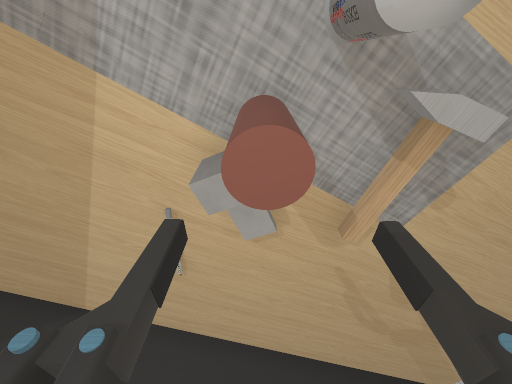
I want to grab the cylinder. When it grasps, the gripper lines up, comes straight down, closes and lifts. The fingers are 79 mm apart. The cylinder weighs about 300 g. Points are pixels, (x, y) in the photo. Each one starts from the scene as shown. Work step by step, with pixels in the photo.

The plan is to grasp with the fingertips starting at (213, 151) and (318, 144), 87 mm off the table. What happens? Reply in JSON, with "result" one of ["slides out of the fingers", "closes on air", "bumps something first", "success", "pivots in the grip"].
Way in: clear.
The fingers overlap it by 30 mm from their tips.
Width at the pads: 59 mm
Once gripped, the pads press on it head-on.
Weight: about 300 g
Center of mass: (265, 142), 5 mm horizontally from the middle of where it's gripped
The pads can hold that.
Answer: {"result": "success"}

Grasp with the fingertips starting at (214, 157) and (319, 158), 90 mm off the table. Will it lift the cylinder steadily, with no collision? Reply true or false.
Way in: clear.
The fingers overlap it by 27 mm from their tips.
Width at the pads: 60 mm
Once gripped, the pads press on it head-on.
Weight: about 300 g
Center of mass: (265, 142), 2 mm horizontally from the middle of where it's gripped
The pads can hold that.
Answer: true

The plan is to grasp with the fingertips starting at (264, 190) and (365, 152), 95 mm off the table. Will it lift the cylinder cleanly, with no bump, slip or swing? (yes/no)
Way in: a finger hits the cylinder at (262, 201).
Answer: no

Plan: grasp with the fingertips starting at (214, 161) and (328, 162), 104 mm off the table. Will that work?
Way in: clear.
The fingers overlap it by 14 mm from their tips.
Width at the pads: 60 mm
Once gripped, the pads press on it head-on.
Weight: about 300 g
Center of mass: (265, 142), 2 mm horizontally from the middle of where it's gripped
The pads can hold that.
Answer: Yes

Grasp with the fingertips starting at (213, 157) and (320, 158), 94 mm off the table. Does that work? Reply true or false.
Way in: clear.
The fingers overlap it by 23 mm from their tips.
Width at the pads: 59 mm
Once gripped, the pads press on it head-on.
Weight: about 300 g
Center of mass: (265, 142), 0 mm horizontally from the middle of where it's gripped
The pads can hold that.
Answer: true
